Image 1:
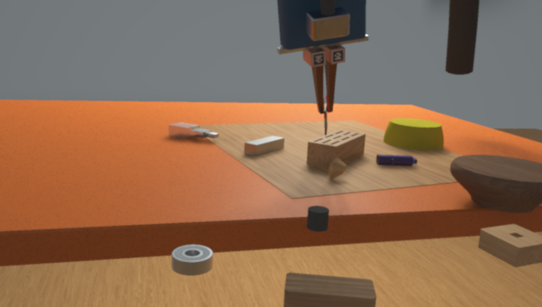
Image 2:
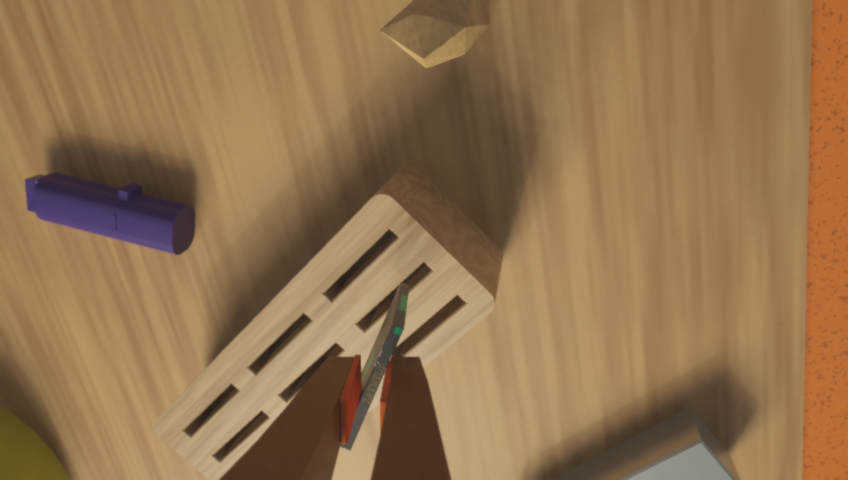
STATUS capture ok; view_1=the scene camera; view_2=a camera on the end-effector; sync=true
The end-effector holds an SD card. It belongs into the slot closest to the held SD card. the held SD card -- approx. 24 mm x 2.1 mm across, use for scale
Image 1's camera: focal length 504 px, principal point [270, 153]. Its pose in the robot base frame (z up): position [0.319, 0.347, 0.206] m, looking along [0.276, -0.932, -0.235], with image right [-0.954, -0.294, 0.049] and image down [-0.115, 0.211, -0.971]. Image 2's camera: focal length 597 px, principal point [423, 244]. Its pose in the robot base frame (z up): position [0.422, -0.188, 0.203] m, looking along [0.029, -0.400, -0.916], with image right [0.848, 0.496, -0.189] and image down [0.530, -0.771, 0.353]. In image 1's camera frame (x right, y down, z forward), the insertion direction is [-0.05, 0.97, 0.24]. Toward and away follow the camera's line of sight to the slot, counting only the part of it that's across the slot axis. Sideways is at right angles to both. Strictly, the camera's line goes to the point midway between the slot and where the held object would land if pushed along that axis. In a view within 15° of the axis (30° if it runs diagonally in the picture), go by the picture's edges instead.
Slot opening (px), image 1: [326, 141]
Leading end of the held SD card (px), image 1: [326, 130]
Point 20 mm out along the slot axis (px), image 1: [327, 125]
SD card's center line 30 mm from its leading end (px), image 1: [325, 108]
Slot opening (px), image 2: [393, 298]
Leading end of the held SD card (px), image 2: [384, 331]
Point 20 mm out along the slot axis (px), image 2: [370, 339]
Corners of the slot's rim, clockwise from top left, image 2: [356, 323], [423, 262], [432, 270], [364, 331]
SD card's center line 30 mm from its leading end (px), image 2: [372, 384]
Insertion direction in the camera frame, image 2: [0.19, -0.35, 0.92]
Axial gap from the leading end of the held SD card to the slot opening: 12.7 mm
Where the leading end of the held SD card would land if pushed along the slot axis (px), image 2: [397, 306]
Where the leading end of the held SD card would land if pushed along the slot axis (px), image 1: [325, 141]

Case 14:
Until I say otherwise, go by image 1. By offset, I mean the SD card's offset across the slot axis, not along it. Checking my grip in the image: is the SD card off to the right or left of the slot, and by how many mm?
Left, 1.7 mm

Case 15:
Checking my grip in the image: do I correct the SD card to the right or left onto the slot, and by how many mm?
Right, 1.7 mm

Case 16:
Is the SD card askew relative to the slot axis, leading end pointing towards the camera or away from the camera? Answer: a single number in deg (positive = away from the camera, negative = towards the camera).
15

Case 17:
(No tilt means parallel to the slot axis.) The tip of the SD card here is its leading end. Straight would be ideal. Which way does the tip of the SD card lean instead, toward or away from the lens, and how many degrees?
Away from the lens, 15°

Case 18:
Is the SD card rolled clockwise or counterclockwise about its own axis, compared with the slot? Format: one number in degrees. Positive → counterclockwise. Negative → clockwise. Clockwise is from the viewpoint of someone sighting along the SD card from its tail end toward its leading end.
21

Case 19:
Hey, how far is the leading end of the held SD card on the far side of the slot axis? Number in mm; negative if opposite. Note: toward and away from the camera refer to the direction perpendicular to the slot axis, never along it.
1.6

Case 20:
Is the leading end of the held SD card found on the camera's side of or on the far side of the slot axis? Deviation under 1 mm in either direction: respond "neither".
Far side

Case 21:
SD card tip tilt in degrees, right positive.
6

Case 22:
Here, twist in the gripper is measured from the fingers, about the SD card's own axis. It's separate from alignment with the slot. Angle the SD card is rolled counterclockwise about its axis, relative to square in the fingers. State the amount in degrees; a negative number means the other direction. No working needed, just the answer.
-23
